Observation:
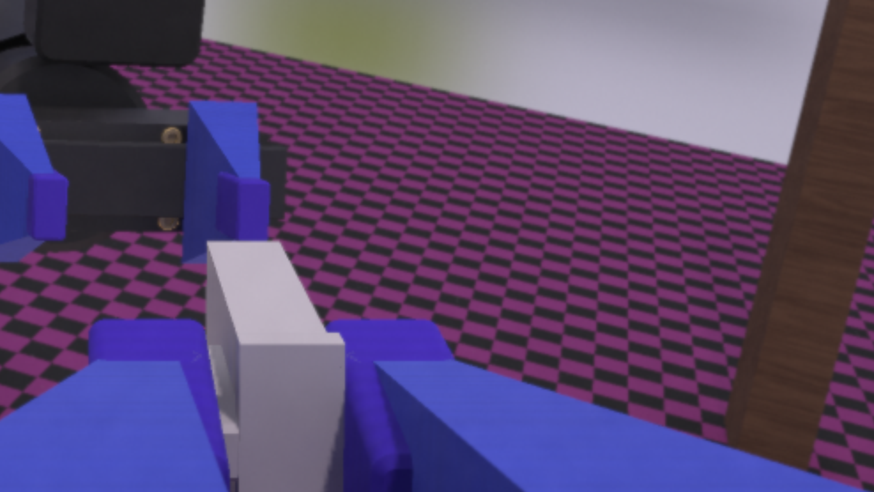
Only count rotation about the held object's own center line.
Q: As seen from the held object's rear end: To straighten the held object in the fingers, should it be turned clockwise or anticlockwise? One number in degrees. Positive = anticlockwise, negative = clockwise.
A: 0
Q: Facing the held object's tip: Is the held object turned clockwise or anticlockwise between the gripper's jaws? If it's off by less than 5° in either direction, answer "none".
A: none
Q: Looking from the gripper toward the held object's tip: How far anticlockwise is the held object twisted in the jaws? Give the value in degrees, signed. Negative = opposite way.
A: 0
